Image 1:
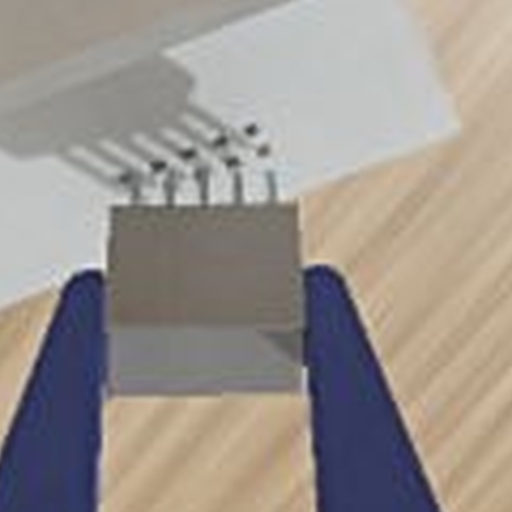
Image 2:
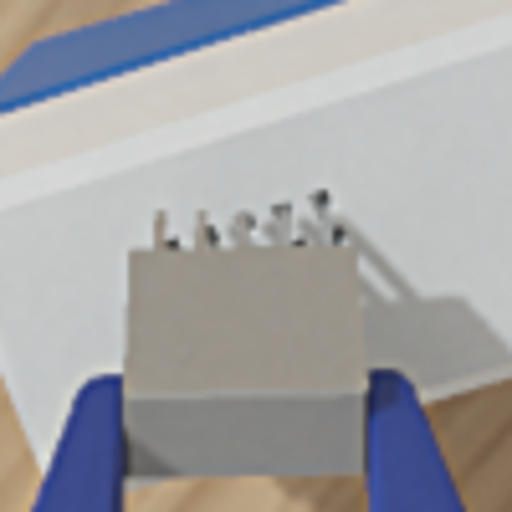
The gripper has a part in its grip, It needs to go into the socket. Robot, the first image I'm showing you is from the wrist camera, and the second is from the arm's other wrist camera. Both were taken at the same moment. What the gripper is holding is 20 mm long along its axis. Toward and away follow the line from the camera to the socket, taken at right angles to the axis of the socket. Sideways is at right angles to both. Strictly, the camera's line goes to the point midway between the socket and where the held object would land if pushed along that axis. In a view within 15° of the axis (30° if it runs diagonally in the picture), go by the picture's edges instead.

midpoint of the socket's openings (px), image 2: [253, 244]
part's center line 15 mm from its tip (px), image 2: [245, 377]
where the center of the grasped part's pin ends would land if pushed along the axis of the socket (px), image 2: [246, 223]
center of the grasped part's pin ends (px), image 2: [243, 231]
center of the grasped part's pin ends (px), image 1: [203, 189]

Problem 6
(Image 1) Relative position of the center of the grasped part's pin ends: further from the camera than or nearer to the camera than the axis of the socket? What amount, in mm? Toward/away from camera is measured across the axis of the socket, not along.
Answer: 1 mm further

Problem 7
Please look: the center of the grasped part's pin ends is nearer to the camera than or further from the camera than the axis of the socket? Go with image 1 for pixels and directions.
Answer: further
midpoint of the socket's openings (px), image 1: [194, 165]

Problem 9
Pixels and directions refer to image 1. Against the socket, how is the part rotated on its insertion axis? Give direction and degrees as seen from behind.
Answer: Clockwise 21°

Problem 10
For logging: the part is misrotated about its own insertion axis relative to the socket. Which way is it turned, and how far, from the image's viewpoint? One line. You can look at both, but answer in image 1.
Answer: clockwise 21 degrees
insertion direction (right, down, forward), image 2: [0.11, -0.21, 0.97]
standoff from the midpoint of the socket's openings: 1 mm

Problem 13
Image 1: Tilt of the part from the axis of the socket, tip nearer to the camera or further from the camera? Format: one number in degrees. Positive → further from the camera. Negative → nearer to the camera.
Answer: +14

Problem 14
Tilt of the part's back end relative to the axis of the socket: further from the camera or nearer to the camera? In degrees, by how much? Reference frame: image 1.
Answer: 14° nearer
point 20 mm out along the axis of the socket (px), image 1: [238, 377]
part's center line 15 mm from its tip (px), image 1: [204, 313]
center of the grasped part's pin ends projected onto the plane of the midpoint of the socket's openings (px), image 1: [200, 176]
